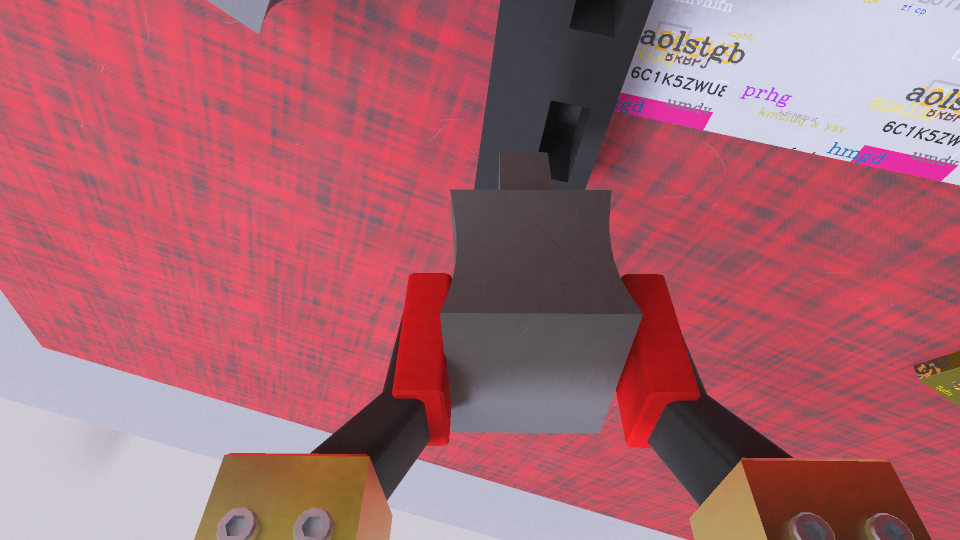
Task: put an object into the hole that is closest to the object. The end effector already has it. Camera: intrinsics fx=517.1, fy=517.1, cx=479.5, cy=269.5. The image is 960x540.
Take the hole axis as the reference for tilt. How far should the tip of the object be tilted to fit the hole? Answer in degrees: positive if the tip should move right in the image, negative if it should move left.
+9°

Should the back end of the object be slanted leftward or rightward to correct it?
It should be slanted leftward.

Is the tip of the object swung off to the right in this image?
No.

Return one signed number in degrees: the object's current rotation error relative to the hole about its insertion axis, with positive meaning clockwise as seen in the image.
-7

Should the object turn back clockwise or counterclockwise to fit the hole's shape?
clockwise

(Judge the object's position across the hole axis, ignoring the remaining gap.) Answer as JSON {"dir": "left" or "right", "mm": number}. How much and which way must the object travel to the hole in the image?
{"dir": "right", "mm": 7}

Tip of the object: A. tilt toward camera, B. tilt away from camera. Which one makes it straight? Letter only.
A

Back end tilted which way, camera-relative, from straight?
Toward the camera.

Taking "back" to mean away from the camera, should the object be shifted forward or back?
back
